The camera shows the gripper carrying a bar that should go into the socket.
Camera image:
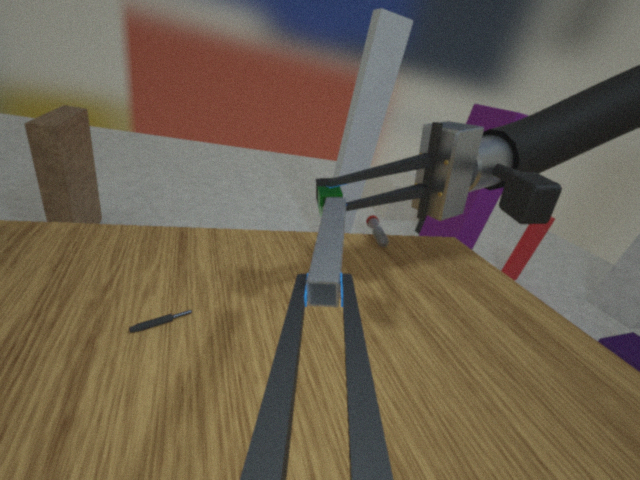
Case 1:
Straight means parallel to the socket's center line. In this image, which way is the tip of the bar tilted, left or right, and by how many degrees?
Right, 10.6 degrees
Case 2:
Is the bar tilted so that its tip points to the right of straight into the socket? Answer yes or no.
yes
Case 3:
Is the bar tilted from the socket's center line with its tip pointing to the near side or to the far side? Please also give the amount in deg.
3.5° to the far side
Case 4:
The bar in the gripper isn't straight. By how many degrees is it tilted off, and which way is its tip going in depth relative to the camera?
3.5°, tip away from the camera
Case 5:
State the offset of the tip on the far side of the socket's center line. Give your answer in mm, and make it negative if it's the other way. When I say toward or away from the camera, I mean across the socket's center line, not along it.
-11.0
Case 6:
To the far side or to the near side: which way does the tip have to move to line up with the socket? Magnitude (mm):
11.0 mm to the far side
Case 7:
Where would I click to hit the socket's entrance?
(331, 205)
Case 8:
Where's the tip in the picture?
(335, 206)
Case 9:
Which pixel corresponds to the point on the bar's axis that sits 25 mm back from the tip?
(333, 221)
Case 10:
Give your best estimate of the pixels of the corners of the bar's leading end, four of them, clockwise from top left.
(325, 197), (346, 197), (345, 216), (326, 215)
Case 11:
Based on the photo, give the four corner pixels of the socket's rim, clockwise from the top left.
(322, 197), (340, 196), (340, 213), (322, 214)
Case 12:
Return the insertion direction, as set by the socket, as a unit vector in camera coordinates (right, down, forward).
[-0.10, -0.51, 0.85]
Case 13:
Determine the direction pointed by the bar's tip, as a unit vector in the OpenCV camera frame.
[0.10, -0.51, 0.85]
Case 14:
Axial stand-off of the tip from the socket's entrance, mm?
29.3 mm
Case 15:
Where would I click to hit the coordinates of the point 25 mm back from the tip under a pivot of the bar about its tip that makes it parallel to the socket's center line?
(340, 221)
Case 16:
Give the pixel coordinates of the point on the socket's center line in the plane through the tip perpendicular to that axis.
(336, 220)
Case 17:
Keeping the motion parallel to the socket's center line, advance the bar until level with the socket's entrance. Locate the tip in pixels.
(331, 193)
